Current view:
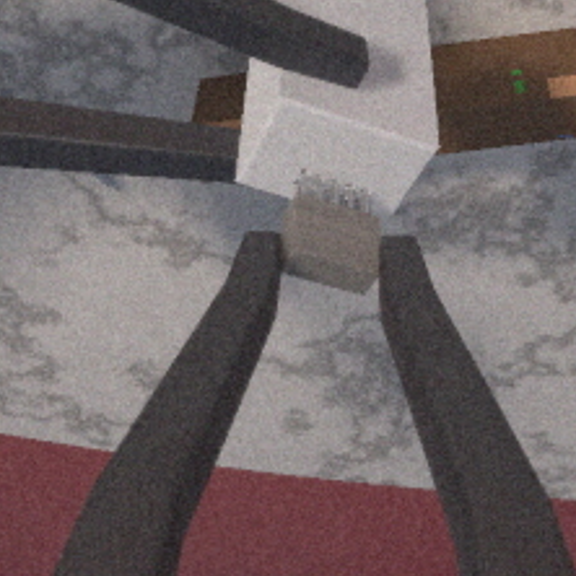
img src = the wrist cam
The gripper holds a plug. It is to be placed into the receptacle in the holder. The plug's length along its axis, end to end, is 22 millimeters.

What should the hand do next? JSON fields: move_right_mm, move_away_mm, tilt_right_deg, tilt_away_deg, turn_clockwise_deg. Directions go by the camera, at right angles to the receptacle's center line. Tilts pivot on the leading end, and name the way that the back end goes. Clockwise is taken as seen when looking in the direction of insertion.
{"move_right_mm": 0.0, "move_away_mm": 0.0, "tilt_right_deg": 0, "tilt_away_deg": -1, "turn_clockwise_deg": 0}

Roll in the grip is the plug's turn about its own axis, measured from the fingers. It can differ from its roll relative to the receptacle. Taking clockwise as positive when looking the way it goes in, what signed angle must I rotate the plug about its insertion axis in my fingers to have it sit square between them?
-22°
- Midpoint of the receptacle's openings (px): [332, 187]
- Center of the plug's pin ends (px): [332, 191]
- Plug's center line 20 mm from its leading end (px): [330, 264]
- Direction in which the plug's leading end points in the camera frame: [0.06, -0.70, 0.71]
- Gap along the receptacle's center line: 1.2 mm
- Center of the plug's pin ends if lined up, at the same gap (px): [332, 191]
